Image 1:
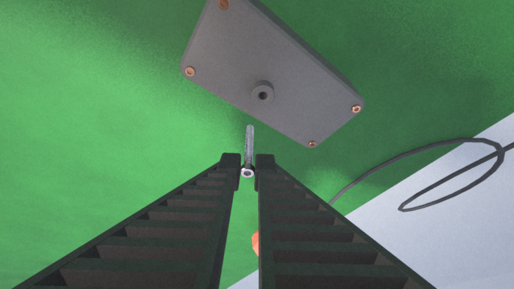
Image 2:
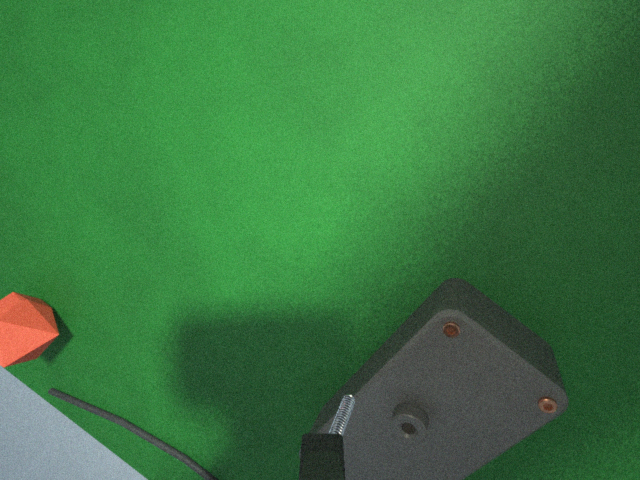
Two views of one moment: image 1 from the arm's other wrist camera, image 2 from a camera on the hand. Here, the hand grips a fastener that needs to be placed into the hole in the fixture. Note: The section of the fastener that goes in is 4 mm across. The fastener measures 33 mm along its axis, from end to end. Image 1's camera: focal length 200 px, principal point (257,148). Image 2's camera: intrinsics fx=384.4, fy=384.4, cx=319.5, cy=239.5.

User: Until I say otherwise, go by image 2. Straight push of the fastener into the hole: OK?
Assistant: No. Move the fastener 19.4 mm to the right and 2.1 mm further from the camera. Then push it straight in.
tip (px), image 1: (250,127)
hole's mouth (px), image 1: (263,96)
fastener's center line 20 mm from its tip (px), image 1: (248,152)
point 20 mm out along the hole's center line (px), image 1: (264,122)
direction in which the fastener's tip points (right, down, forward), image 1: [0.01, -0.67, 0.74]
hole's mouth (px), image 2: (407,430)
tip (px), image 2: (349,399)
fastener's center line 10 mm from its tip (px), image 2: (340,421)
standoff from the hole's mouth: 0.2 mm
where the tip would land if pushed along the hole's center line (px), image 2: (349,398)
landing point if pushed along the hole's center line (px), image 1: (250,127)
